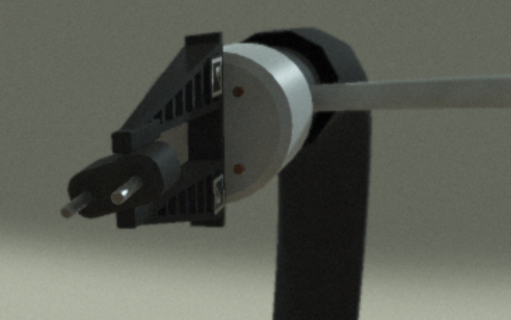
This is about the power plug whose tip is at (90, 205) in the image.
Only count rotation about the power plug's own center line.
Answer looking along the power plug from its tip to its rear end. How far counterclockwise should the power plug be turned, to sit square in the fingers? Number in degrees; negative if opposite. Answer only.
-15.7
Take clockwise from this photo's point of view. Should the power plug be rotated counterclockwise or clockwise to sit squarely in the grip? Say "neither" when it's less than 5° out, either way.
clockwise
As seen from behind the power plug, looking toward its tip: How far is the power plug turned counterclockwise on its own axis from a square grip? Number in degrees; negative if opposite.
-15.7
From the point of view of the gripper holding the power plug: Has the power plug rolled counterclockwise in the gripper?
no
